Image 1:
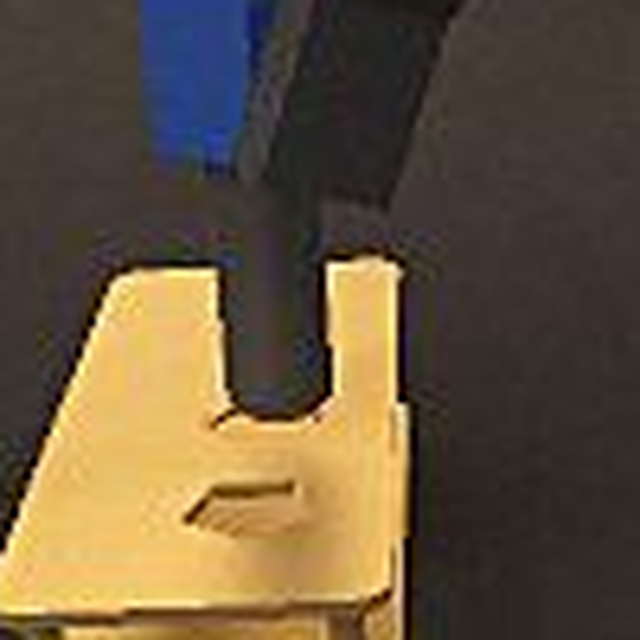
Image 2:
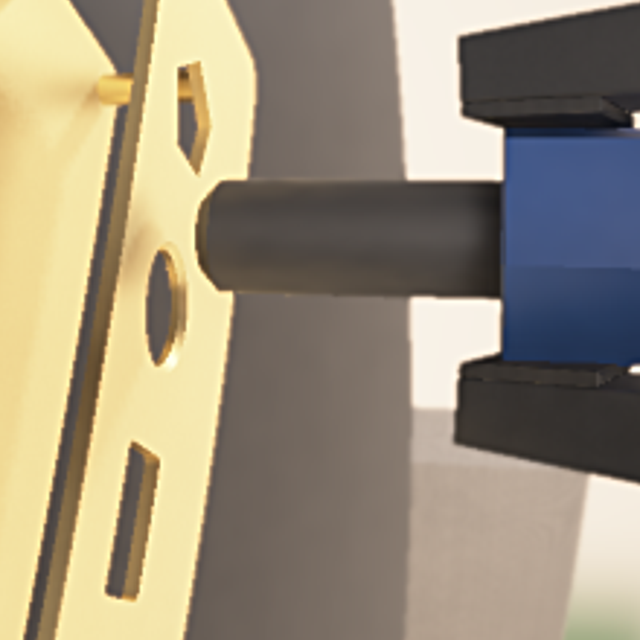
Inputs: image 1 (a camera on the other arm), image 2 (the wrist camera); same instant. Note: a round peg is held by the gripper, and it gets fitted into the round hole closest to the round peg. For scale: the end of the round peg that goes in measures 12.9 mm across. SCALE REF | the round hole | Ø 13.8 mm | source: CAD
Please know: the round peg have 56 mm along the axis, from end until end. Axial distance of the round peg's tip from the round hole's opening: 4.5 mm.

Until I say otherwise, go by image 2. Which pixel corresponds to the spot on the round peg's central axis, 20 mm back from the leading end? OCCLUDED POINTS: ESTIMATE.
[378, 238]
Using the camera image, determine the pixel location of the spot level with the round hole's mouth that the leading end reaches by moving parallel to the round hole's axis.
[169, 235]
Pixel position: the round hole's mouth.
[167, 307]
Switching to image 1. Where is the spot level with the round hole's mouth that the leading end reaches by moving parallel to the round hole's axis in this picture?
[284, 442]
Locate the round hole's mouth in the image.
[263, 417]
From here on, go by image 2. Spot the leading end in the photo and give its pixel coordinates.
[206, 235]
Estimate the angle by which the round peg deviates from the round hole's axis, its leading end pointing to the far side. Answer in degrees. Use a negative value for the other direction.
0.0
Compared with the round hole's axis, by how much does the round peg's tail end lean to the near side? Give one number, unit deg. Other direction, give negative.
0.0
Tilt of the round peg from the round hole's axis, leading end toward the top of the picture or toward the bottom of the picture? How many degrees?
0.1° up
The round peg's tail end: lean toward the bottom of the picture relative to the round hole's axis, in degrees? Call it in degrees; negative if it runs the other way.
0.1
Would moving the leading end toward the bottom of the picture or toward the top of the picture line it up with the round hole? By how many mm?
8.4 mm down
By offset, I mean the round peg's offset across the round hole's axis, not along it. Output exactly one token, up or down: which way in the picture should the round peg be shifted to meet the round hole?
down
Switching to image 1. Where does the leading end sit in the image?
[281, 408]
